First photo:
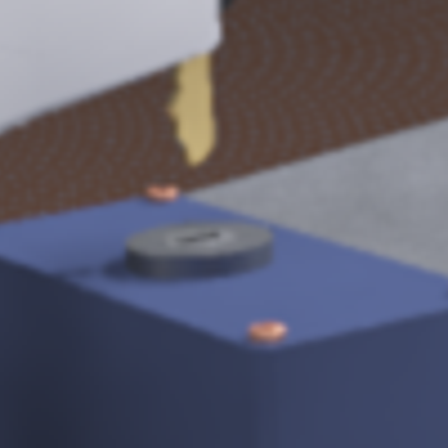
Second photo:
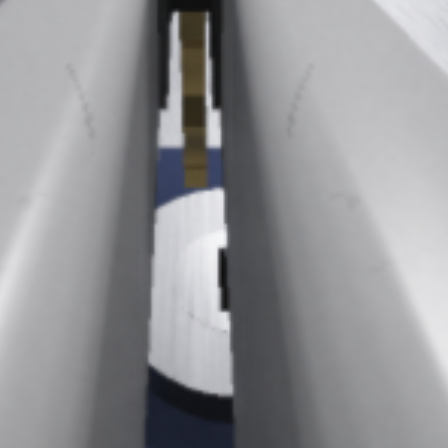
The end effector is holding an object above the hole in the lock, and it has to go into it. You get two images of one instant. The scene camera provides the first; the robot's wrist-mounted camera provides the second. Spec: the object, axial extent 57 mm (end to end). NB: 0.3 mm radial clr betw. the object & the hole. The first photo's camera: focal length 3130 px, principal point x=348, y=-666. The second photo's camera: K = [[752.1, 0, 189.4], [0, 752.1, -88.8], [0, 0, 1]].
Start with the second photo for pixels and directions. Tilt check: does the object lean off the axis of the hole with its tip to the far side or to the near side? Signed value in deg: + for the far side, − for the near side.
+1

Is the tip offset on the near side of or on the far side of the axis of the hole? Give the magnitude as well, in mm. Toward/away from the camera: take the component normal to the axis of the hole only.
far side, 2 mm

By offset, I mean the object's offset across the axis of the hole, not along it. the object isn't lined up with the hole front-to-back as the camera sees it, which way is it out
back, away from the camera

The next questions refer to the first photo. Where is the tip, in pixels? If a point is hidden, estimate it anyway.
x=192, y=161

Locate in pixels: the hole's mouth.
x=199, y=238

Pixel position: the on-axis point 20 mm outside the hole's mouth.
x=194, y=139

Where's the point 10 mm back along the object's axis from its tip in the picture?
x=189, y=112

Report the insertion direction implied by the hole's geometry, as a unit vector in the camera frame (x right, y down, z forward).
[0.05, 1.00, -0.06]

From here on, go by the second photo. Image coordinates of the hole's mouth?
x=231, y=277

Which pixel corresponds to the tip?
x=196, y=179

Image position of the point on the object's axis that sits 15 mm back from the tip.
x=193, y=79

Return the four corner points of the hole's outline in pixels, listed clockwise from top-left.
x=218, y=246, x=243, y=247, x=247, y=311, x=219, y=311

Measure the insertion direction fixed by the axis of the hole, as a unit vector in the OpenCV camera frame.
[0.01, 0.91, 0.41]

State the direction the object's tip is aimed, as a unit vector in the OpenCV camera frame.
[0.02, 0.91, 0.42]

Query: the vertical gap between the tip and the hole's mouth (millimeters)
15 mm

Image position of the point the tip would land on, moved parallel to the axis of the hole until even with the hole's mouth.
x=196, y=264

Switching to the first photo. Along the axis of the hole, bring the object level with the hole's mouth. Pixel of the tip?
x=195, y=233
